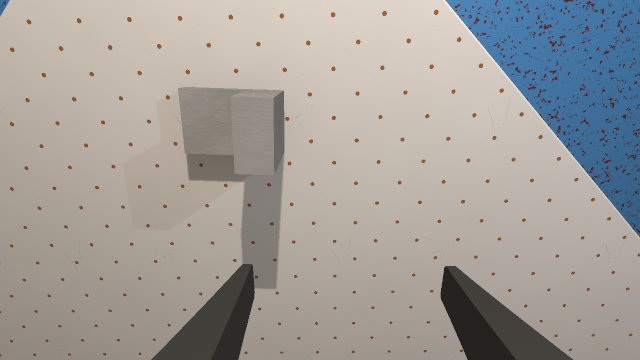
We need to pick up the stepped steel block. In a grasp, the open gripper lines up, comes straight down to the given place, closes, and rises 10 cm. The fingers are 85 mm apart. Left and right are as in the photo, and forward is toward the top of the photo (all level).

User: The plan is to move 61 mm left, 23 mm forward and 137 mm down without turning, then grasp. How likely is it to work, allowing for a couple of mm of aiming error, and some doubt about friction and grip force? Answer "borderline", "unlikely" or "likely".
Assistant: likely
